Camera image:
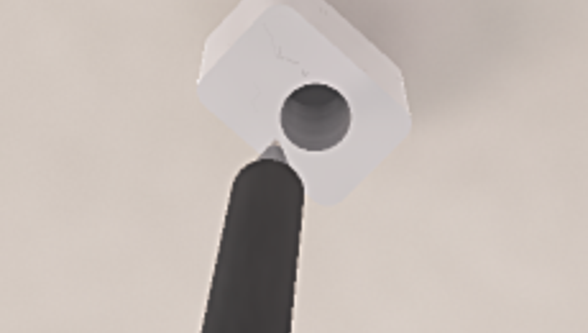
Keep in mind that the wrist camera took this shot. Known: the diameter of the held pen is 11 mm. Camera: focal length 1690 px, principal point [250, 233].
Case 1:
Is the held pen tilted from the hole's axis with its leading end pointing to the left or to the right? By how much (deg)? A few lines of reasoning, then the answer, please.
Leading end at [275, 142]
50 mm back along its center line: [256, 268]
If it were straight, that would be at [272, 263]
The difference has a component of 16.4 px to the left
At about 7.46 px/mm, that's 16.4 / 7.46 = 2.2 mm
Its tail end leans asin(2.2 / 50) = 3° that way, so its leading end points to the right
Answer: Right, 3°
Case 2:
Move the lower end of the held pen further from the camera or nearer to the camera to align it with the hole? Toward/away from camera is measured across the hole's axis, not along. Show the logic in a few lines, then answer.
Leading end at [275, 142], hole at [315, 117]
Gap along the axis ≈ 7.2 mm
Pushed straight in, it lands at [276, 128]
Its miss has a component of 10.7 px further from the camera
Scale that way ≈ 5.78 px/mm
Offset = 10.7 / 5.78 = 1.9 mm
Answer: Nearer
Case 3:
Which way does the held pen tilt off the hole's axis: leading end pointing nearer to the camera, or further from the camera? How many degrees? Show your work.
Leading end at [275, 142]
50 mm back along its center line: [256, 268]
If it were straight, that would be at [272, 263]
The difference has a component of 5.2 px further from the camera
At about 6.88 px/mm, that's 5.2 / 6.88 = 0.8 mm
Its tail end leans asin(0.8 / 50) = 1° that way, so its leading end points nearer to the camera
Answer: Nearer, 1°
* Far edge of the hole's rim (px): [315, 151]
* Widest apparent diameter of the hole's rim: 71 px
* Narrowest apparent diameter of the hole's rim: 68 px
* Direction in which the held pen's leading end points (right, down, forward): [0.07, -0.39, 0.92]
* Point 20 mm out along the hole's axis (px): [317, 157]
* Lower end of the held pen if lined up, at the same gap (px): [316, 131]
